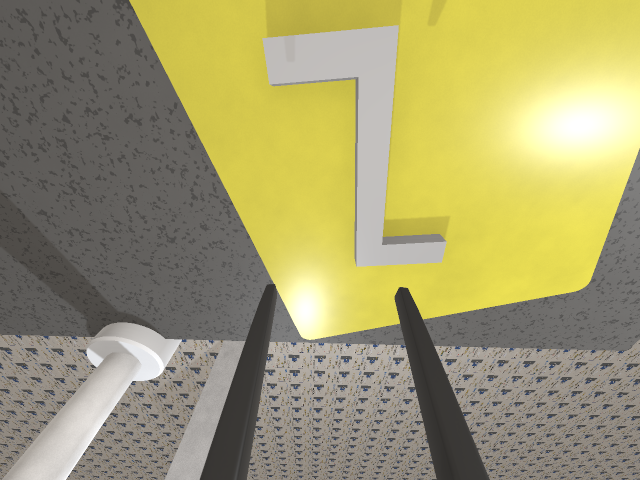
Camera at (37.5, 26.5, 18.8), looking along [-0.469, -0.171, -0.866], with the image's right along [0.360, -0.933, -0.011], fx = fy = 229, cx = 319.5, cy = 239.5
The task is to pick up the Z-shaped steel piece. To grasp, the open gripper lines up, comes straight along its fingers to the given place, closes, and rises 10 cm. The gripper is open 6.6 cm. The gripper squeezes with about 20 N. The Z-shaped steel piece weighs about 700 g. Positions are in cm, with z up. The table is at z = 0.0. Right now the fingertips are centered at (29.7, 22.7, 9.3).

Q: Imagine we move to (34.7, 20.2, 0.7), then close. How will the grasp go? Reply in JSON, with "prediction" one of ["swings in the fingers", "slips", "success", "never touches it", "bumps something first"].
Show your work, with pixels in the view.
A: Open fingertips: (343, 178) and (426, 180)
Their height above the table: 0.7 cm
Way in: clear.
The fingers overlap it by 0.9 cm from their tips.
Width at the pads: 2.2 cm
Once gripped, the pads press on it about 5° from head-on.
Weight: about 700 g
Center of mass: (370, 173)
The pads can hold that.
Answer: {"prediction": "success"}
